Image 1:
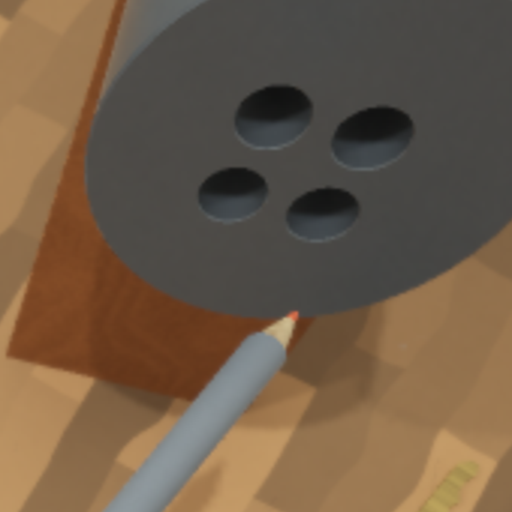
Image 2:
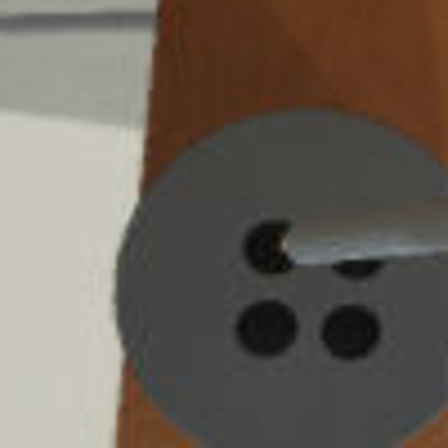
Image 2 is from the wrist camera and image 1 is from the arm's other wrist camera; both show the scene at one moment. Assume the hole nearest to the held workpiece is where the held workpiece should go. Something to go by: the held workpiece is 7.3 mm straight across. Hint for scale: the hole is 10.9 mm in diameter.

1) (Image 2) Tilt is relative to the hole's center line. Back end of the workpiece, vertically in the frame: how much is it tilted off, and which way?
2°, down

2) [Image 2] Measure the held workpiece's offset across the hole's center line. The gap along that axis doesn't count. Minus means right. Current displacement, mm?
-1 mm

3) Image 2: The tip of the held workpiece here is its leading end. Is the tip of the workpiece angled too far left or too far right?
Too far left

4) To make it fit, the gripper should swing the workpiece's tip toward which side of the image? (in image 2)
Right

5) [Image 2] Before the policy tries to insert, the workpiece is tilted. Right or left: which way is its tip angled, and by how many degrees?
Left, 23 degrees

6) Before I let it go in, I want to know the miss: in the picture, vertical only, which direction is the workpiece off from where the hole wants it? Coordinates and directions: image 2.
Down

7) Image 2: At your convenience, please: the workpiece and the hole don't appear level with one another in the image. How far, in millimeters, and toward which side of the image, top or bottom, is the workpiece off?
Toward the bottom, 2 mm

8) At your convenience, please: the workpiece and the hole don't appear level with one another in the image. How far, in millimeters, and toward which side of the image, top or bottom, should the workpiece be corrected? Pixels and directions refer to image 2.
Toward the top, 2 mm
